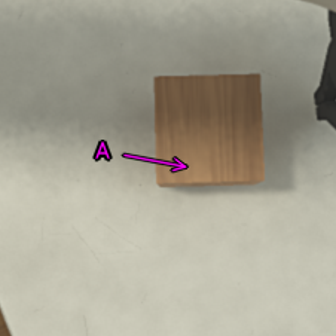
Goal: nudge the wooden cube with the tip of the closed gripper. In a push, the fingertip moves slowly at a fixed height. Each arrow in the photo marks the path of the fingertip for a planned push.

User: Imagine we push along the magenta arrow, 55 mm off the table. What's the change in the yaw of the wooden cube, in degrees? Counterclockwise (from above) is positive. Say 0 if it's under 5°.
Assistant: 19

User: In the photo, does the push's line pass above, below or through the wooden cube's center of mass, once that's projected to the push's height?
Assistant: Below it

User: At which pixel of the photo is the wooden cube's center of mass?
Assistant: [207, 134]

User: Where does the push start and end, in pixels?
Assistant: From [124, 155] to [185, 166]
